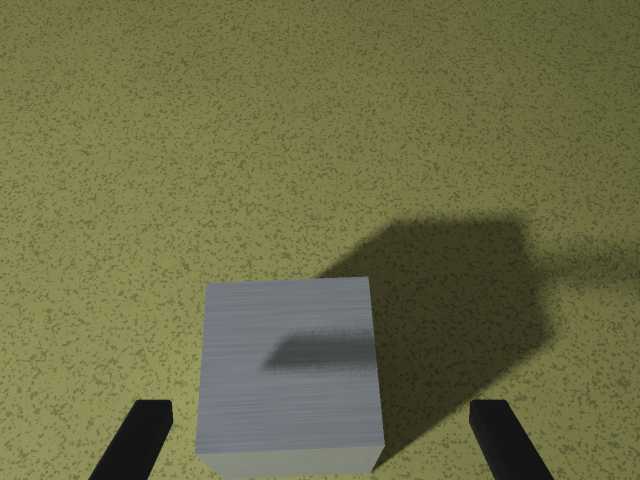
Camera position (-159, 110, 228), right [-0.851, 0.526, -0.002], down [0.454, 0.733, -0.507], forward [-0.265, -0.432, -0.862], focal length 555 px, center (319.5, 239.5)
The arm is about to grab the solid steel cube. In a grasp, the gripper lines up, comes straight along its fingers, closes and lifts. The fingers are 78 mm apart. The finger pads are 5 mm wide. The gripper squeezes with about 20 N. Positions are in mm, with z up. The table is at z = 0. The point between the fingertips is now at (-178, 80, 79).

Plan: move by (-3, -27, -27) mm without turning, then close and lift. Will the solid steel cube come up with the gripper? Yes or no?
Yes

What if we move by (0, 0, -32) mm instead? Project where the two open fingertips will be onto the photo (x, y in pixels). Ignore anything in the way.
(196, 435) and (445, 436)

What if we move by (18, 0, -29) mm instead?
(140, 467) and (400, 467)
